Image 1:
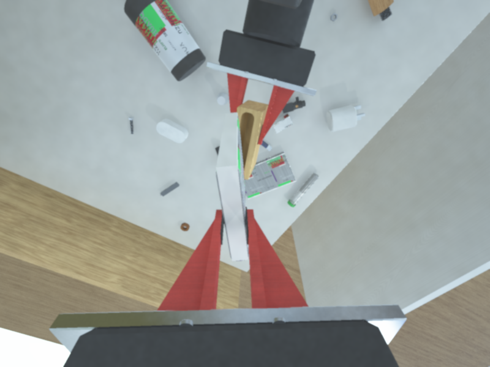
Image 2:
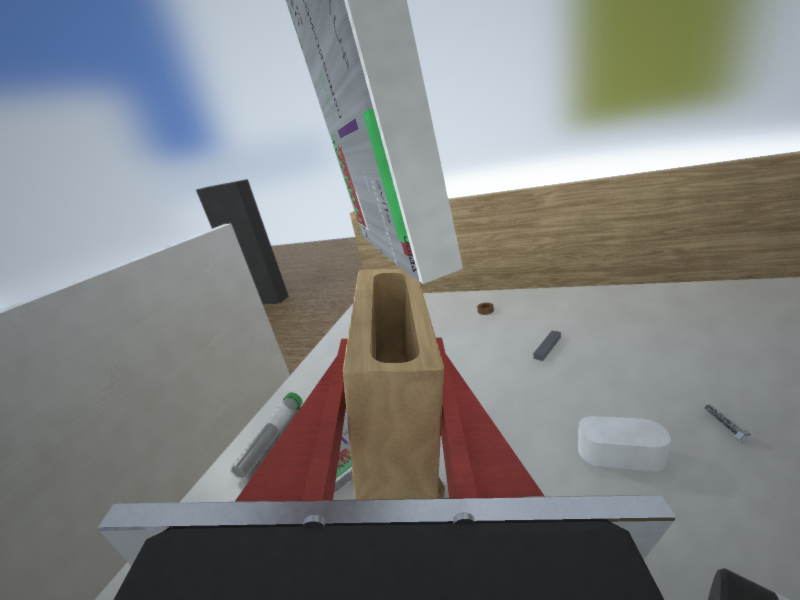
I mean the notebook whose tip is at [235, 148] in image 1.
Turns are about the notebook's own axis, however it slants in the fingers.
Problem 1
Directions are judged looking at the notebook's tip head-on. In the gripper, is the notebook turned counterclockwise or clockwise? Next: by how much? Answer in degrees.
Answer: clockwise, 5°
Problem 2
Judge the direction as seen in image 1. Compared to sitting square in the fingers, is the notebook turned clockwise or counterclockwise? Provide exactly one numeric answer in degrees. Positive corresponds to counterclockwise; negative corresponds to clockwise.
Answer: 5
